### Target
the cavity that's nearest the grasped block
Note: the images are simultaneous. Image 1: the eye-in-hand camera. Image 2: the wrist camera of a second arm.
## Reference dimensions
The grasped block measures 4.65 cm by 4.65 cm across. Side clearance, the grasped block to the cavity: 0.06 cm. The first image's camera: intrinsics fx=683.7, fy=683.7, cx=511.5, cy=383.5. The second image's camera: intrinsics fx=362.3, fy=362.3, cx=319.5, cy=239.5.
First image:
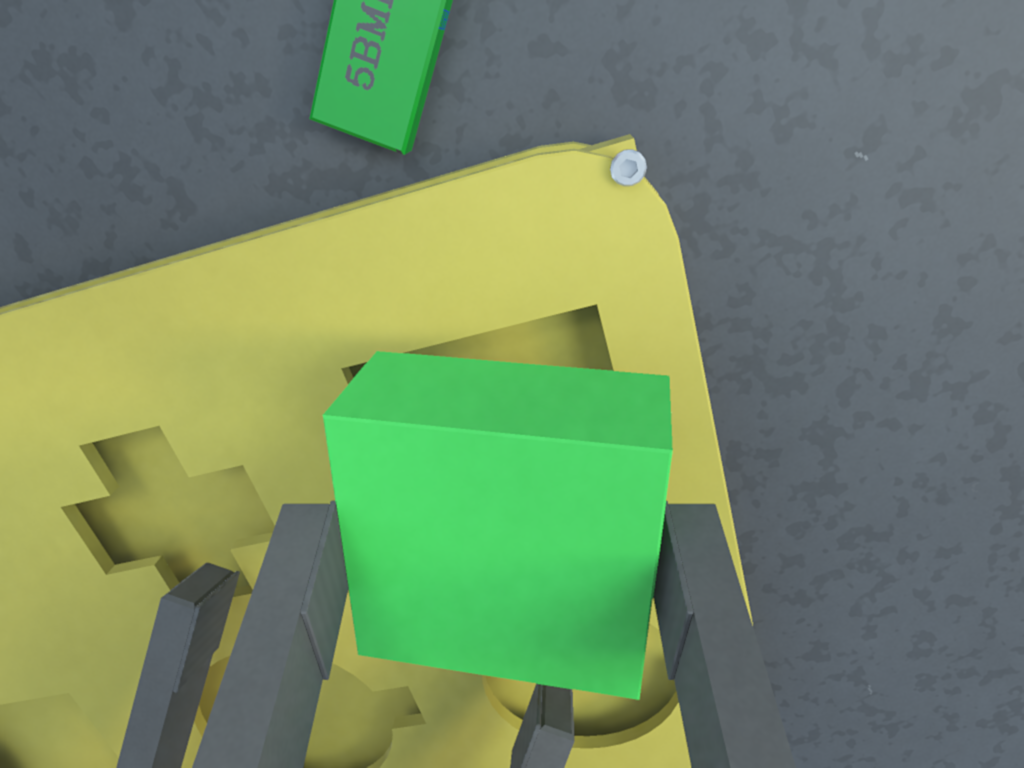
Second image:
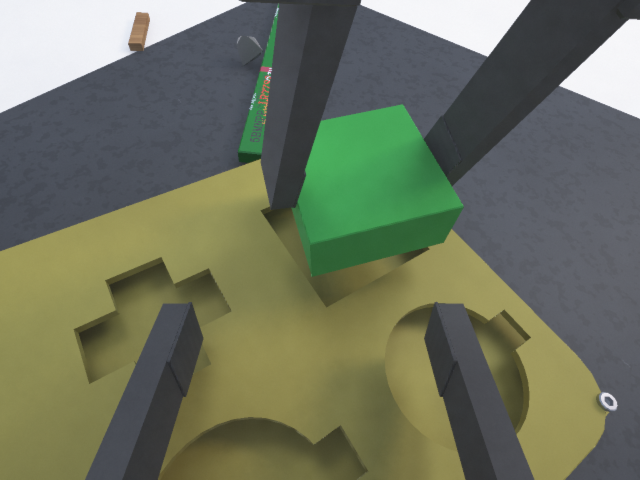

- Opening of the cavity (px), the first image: (503, 450)
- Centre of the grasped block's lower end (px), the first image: (517, 482)
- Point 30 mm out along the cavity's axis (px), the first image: (487, 553)
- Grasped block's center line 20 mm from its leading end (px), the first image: (493, 562)
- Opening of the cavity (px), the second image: (343, 229)
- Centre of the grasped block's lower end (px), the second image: (356, 205)
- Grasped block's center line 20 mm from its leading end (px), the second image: (361, 168)
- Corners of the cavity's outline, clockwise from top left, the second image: (260, 210), (357, 170), (429, 249), (326, 307)
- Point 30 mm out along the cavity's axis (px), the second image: (357, 174)
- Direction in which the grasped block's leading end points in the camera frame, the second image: [0.01, 0.51, 0.86]
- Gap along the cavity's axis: 0.012 m
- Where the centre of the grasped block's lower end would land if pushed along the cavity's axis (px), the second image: (351, 225)
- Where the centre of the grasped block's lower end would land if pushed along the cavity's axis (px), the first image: (521, 446)
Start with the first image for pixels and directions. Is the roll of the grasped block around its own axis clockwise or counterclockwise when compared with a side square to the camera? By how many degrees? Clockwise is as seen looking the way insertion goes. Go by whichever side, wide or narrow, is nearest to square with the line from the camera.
Counterclockwise, 13.1°
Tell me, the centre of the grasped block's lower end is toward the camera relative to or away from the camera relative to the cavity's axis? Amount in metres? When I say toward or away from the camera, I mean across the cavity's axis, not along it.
Toward, 0.001 m
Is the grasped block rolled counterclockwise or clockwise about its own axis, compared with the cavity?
Clockwise
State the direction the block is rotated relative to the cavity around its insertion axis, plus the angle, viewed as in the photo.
clockwise, 16.8°
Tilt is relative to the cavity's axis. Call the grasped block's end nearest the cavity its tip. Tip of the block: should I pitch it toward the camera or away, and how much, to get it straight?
Away, 3.1°
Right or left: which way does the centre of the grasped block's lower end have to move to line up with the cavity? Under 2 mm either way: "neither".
Left
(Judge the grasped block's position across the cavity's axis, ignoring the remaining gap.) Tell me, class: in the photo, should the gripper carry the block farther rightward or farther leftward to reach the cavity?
It should carry it farther leftward.
